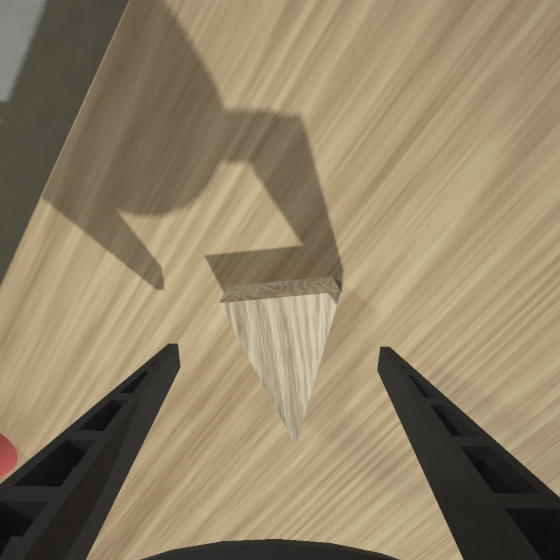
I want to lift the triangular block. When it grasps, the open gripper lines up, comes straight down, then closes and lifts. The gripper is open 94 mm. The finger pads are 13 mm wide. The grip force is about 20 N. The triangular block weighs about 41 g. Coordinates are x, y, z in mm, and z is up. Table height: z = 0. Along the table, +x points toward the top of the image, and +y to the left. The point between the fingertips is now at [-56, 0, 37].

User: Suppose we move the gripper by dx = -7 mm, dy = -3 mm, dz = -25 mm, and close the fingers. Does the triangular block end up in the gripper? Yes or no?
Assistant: Yes

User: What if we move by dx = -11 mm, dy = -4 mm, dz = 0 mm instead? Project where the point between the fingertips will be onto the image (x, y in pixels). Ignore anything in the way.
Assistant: [287, 377]

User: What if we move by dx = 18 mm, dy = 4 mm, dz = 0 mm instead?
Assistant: [270, 322]
